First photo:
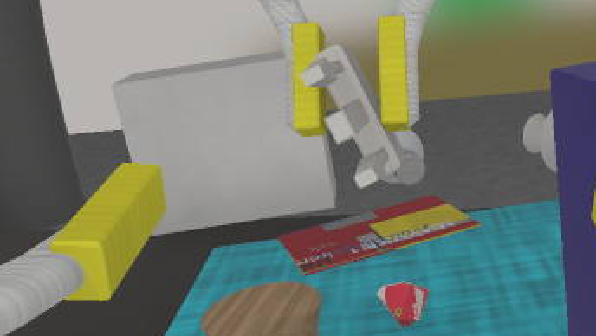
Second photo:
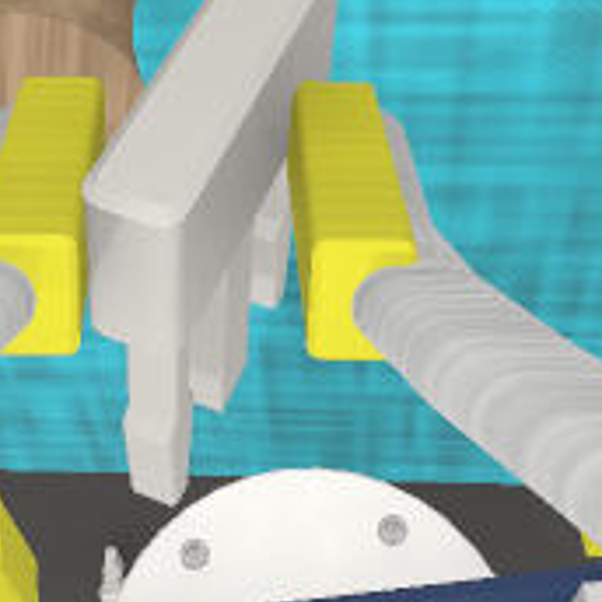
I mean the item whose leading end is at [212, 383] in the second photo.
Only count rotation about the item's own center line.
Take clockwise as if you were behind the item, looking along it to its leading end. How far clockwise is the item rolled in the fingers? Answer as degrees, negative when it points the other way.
23

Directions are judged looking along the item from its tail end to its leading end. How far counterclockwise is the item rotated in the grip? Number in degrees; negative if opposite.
-23

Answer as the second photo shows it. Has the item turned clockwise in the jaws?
Yes
